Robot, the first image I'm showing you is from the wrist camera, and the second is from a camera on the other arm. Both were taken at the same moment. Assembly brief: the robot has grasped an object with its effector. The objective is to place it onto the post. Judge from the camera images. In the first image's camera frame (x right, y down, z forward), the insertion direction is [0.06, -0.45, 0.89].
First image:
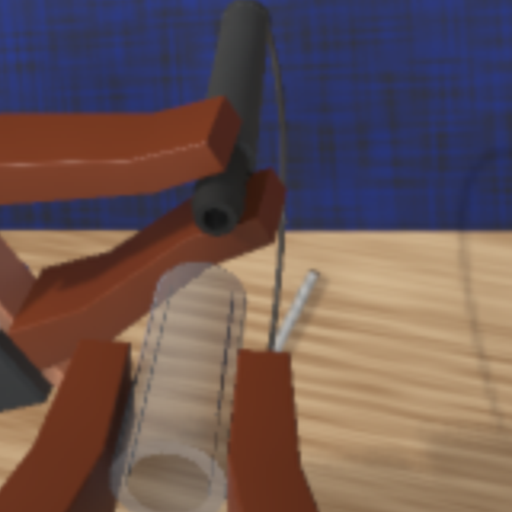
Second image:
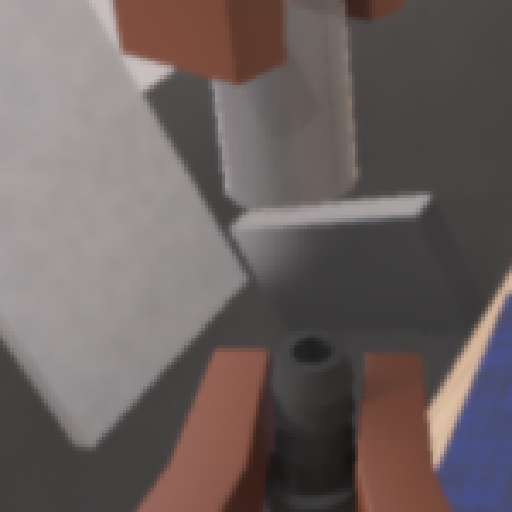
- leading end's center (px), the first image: [201, 298]
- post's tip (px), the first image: [215, 219]
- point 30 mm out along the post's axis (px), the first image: [200, 320]
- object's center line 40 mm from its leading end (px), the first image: [169, 478]
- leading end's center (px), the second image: [292, 182]
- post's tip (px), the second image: [312, 349]
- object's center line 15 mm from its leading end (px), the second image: [282, 81]
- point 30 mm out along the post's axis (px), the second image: [307, 167]
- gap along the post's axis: 26.9 mm
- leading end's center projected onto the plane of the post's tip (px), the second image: [297, 343]
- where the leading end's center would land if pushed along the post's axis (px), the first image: [215, 209]

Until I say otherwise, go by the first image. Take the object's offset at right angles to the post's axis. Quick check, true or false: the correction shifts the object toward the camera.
False

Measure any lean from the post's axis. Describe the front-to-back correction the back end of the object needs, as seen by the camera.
Leaning away from the camera

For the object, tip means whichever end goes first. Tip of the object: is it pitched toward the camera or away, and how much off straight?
Away, 4°

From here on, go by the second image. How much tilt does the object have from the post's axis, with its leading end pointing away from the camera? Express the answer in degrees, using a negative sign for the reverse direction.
-2
